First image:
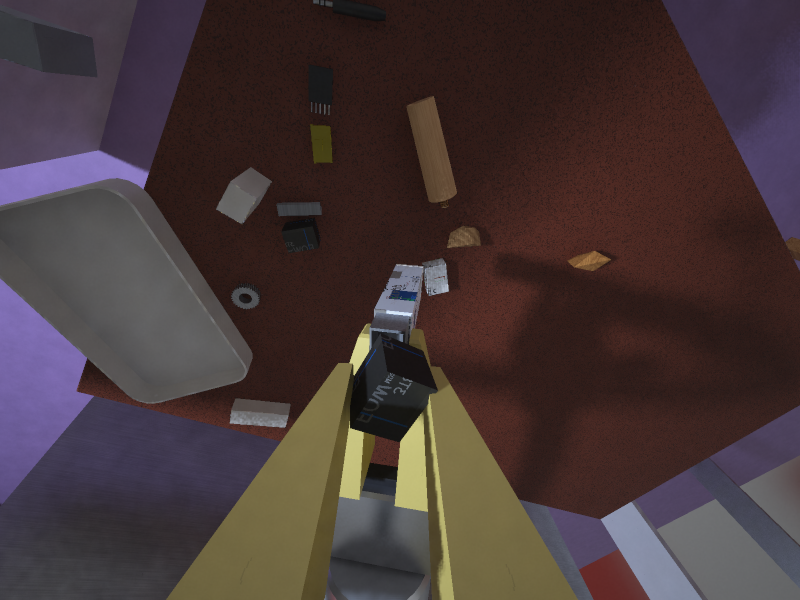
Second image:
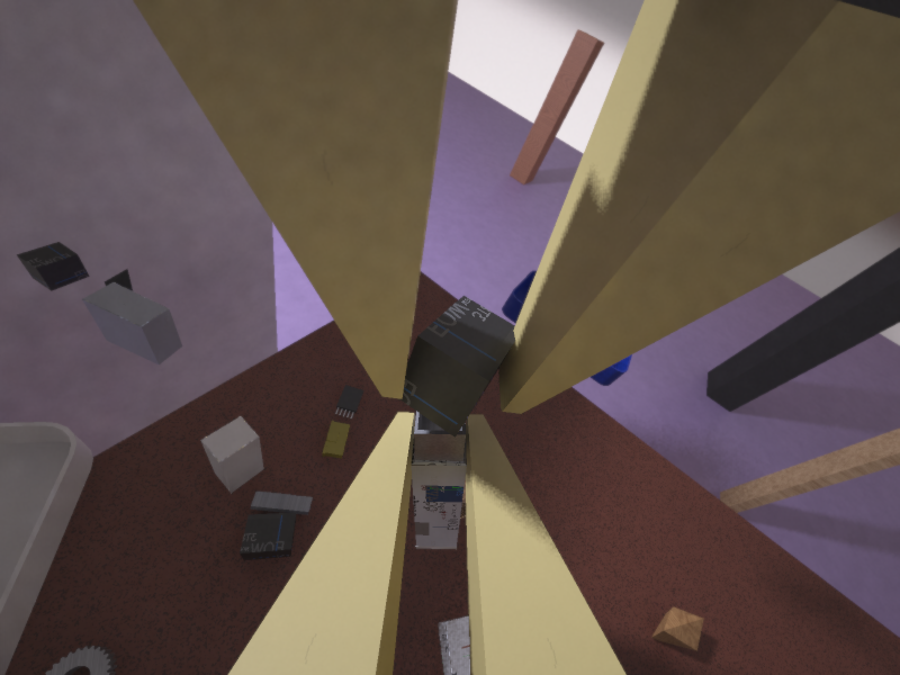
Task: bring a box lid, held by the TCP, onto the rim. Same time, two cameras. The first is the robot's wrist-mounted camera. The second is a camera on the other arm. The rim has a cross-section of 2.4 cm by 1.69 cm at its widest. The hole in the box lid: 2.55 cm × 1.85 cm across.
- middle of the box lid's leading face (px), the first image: (386,366)
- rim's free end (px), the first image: (386,351)
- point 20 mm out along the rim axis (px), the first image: (378,377)
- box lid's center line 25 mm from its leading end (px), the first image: (393,407)
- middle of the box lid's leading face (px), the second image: (446,389)
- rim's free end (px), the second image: (441,405)
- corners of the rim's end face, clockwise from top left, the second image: (419,379), (464,381), (465,434), (414,433)
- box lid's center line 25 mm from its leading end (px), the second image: (473,335)
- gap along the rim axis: 9.8 mm
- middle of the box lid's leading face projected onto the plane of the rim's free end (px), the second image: (445,408)
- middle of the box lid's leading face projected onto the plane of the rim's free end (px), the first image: (389,354)
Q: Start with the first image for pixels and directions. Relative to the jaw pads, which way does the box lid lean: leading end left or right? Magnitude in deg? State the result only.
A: left, 8°
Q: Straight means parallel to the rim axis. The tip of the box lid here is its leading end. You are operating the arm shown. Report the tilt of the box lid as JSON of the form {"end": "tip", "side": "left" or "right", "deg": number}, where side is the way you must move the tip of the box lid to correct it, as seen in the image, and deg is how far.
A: {"end": "tip", "side": "right", "deg": 16}
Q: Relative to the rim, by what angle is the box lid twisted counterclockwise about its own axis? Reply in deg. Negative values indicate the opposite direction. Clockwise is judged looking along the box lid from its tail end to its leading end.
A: -28
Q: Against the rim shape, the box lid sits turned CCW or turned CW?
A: CW
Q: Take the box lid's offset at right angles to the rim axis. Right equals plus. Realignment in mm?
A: -1.9 mm
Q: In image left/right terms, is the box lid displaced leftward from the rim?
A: No
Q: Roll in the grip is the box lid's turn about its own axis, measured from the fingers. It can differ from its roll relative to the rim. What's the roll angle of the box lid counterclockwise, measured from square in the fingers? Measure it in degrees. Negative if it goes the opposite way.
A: -27
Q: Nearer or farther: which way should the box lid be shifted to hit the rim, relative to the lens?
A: Nearer
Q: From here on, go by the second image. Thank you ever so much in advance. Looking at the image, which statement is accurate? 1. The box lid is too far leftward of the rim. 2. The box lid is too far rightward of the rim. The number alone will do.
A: 2
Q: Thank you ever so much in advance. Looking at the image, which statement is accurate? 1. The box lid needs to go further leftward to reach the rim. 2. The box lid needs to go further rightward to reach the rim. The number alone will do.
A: 1
